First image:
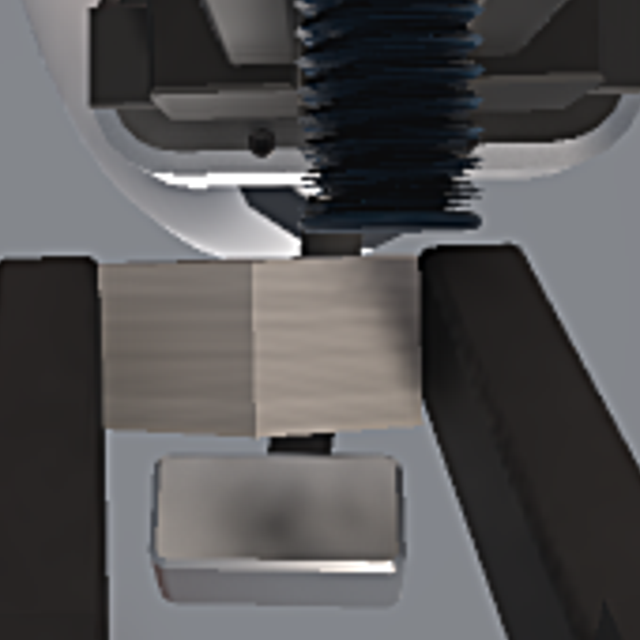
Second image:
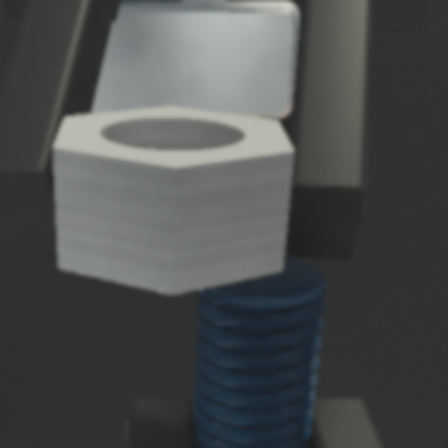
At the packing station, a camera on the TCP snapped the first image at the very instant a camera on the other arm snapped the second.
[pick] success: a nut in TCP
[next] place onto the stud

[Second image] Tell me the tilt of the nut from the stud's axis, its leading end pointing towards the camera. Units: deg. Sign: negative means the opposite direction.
0
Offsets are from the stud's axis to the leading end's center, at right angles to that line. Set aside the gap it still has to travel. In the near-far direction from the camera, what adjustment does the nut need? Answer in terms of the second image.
Move it nearer the camera.
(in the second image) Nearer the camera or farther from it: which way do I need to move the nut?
Nearer the camera.
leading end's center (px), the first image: (259, 259)
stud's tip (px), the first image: (390, 230)
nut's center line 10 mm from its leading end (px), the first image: (261, 353)
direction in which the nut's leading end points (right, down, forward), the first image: [-0.03, -1.00, -0.01]
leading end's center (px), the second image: (169, 248)
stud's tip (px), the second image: (262, 275)
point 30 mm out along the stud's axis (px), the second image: (276, 60)
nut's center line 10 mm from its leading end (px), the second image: (171, 182)
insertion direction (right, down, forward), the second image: [0.00, 0.85, 0.53]
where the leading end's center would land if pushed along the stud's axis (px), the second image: (169, 267)
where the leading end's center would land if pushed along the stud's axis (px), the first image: (258, 232)
